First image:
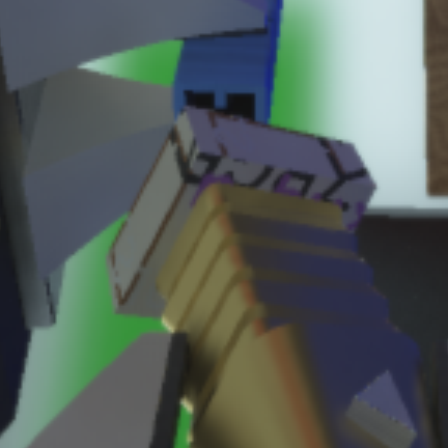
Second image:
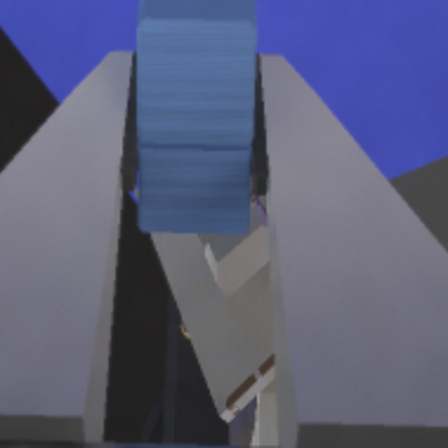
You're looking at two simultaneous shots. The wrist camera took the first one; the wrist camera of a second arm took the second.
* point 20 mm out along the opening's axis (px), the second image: (192, 271)

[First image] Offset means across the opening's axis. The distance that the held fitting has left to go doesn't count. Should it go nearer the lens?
No

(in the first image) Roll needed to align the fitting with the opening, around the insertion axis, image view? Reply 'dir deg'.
ccw 29.0

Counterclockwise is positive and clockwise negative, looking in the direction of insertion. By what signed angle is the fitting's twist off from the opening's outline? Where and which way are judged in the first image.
-29.0°

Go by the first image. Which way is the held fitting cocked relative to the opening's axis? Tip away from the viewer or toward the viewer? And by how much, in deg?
away, 13.6°

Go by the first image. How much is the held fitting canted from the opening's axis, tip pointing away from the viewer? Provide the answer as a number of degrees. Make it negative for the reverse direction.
13.6
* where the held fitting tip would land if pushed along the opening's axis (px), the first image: (219, 96)

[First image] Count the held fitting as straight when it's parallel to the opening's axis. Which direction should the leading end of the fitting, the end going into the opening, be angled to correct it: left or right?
right

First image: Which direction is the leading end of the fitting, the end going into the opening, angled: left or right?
left
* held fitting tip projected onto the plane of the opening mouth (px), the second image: (226, 174)
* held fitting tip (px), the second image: (225, 213)
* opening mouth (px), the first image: (220, 117)
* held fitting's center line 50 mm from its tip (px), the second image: (259, 284)
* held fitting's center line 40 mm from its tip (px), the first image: (290, 356)

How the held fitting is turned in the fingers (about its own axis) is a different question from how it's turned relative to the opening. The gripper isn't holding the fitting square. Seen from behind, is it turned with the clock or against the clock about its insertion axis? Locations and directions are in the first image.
It's turned with the clock.

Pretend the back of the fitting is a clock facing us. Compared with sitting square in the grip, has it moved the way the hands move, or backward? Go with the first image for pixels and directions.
It has moved the way the hands move, 27.1°.

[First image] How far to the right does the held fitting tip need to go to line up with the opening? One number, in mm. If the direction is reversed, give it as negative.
0.8
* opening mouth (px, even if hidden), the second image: (194, 172)

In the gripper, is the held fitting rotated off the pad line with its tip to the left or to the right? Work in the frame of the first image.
left
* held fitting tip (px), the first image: (212, 135)
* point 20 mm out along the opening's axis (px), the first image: (200, 226)
